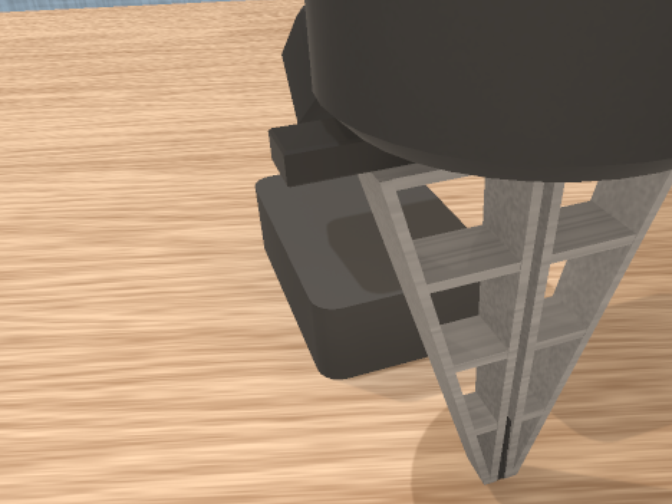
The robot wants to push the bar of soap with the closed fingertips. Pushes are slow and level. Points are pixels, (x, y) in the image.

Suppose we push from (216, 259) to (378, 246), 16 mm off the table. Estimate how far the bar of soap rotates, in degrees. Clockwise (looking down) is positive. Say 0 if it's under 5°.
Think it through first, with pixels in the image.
In the image, it goes mostly right.
The center of mass is at (364, 252). Projected to the push's height, it's at (364, 246).
The push's line passes through the center of mass.
Pushing right, through the center of mass, slides it with almost no turn.
Answer: 0
